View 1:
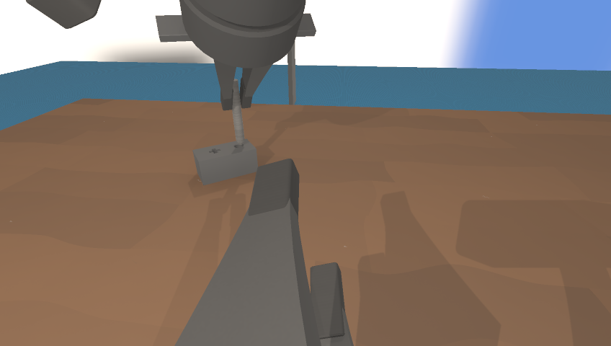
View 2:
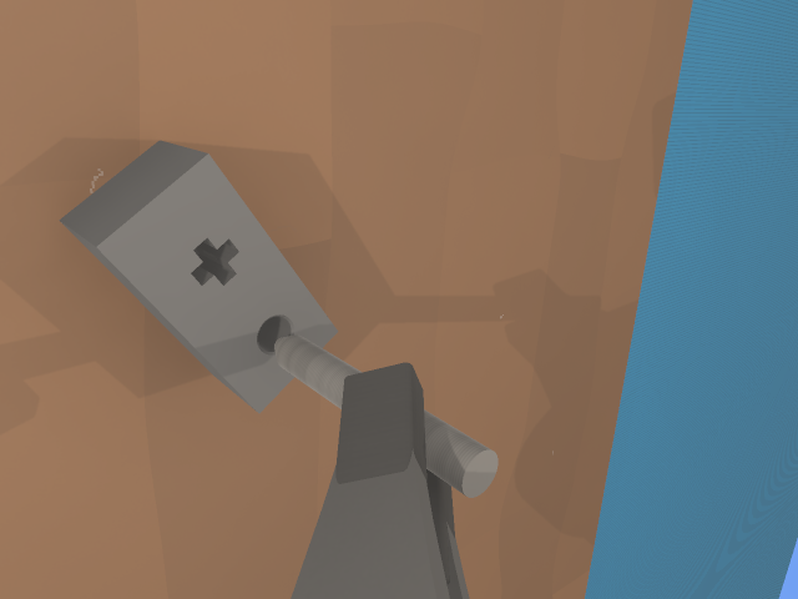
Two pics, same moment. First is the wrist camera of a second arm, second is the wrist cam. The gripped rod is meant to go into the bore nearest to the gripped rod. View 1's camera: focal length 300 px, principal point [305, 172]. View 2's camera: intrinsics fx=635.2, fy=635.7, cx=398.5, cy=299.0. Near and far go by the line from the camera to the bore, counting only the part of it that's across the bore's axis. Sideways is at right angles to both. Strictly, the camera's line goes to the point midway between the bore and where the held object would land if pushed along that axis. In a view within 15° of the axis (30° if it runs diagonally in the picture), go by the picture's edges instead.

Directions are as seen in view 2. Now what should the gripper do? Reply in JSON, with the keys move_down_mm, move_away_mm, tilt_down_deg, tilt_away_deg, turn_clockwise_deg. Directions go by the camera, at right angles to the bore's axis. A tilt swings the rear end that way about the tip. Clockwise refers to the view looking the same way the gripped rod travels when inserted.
{"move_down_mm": -1.3, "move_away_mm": -1.9, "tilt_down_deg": 0, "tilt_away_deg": 0, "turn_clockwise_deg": 0}
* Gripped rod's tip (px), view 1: [240, 144]
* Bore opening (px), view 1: [238, 145]
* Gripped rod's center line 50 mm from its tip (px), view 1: [234, 95]
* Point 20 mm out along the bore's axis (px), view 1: [236, 127]
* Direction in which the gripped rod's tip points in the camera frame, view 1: [0.00, 0.86, 0.50]
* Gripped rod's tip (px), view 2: [281, 345]
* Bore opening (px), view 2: [276, 335]
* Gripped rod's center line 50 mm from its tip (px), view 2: [423, 437]
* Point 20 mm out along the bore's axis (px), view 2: [323, 365]
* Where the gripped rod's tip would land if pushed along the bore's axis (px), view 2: [278, 343]
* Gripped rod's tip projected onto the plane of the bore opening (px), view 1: [241, 145]
